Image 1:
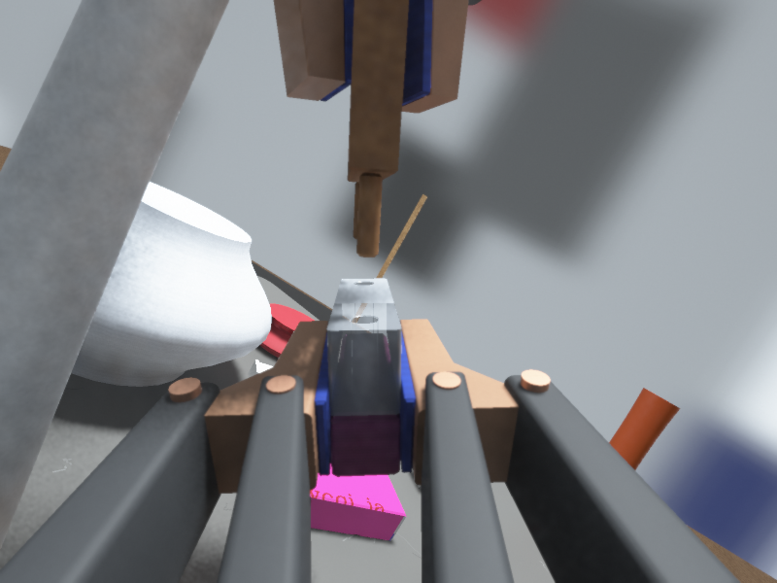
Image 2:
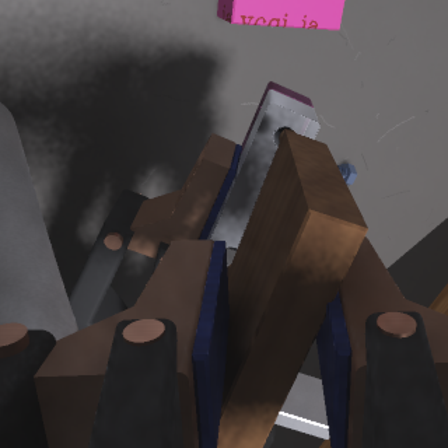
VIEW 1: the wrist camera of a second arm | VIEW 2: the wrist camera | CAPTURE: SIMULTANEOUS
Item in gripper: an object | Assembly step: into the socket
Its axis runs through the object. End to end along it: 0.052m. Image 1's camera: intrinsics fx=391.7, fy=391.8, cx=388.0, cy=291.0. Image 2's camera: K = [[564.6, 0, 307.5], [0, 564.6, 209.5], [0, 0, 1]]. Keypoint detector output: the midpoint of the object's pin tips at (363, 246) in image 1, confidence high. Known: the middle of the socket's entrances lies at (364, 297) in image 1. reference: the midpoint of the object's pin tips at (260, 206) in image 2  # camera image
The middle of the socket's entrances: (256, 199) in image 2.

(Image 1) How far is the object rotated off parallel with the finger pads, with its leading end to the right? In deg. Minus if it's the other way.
-3
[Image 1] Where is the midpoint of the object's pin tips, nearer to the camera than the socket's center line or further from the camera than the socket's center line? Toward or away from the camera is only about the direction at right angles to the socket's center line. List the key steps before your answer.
Image 1: leading end at (363, 246), socket at (364, 297)
Image 2: leading end at (260, 206), socket at (256, 199)
Let g be the gap along the axis, d the offset away from image 1's camera, and s the offset to the right in image 1
s ≈ -0.1 mm
In image 1 it looks 11.8 mm out along the axis: 0.97 g + 0.24 d = 11.8
In image 2 it looks 1.5 mm out along the axis: 0.36 g - 0.87 d + 0.32 s = 1.5
Solving: g = 11.4 mm, d = 3.0 mm
=> Further
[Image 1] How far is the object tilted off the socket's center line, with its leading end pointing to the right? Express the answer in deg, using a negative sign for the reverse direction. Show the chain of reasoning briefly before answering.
Leading end at (363, 246)
30 mm back along its center line: (369, 105)
If it were straight, that would be at (361, 104)
The difference has a component of 8.0 px to the right
At about 4.72 px/mm, that's 8.0 / 4.72 = 1.7 mm
Its tail end leans asin(1.7 / 30) = 3° that way, so its leading end points to the left
=> -3
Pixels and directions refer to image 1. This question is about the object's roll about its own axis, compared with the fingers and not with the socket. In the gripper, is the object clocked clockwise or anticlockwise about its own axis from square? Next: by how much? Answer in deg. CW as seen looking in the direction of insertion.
Clockwise, 22°
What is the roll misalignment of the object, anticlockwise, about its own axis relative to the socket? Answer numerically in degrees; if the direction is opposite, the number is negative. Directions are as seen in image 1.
3
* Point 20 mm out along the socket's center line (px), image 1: (363, 208)
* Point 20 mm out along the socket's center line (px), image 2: (255, 234)
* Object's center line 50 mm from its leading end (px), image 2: (275, 348)
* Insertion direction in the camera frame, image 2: [-0.07, -0.38, 0.92]
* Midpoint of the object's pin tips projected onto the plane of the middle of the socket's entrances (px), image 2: (261, 188)
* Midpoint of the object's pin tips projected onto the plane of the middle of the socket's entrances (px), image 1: (363, 294)
